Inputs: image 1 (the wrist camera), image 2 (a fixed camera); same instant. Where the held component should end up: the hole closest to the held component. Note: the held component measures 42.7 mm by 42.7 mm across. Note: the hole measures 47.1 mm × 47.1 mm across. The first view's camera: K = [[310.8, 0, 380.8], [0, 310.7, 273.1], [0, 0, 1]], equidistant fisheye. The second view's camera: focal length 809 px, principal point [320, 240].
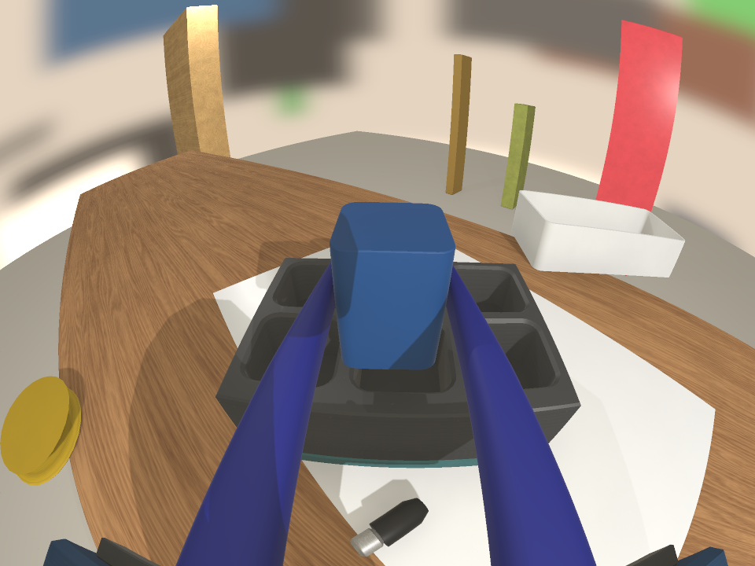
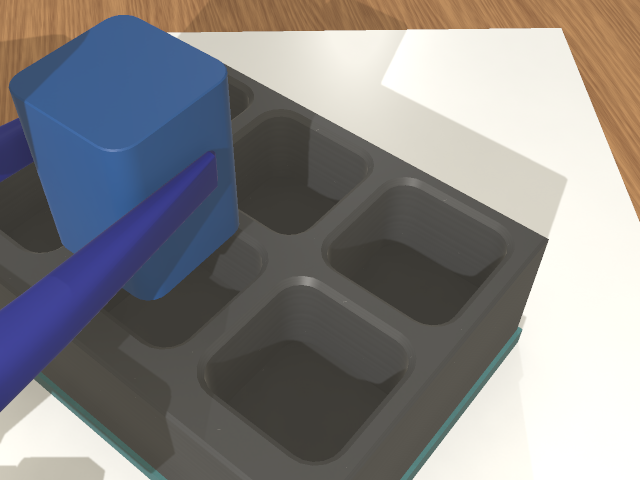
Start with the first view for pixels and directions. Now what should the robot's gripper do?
Shift the held component 7 mm to the right. Then push it straight in.
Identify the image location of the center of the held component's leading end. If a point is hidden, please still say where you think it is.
[388, 335]
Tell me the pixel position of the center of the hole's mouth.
[402, 351]
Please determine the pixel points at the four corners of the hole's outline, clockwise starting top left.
[360, 318], [444, 320], [454, 389], [351, 387]
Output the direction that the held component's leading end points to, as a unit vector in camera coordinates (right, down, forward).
[-0.01, 0.82, 0.57]
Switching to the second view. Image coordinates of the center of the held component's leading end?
[151, 230]
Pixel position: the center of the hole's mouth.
[168, 264]
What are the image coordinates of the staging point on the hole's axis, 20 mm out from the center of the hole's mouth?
[159, 222]
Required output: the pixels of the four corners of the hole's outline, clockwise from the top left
[60, 272], [169, 189], [273, 256], [166, 354]
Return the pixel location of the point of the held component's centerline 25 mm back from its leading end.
[139, 173]
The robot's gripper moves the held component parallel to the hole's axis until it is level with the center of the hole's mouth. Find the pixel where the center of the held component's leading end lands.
[155, 250]
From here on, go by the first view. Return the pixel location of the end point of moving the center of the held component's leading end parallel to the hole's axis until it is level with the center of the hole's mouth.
[388, 348]
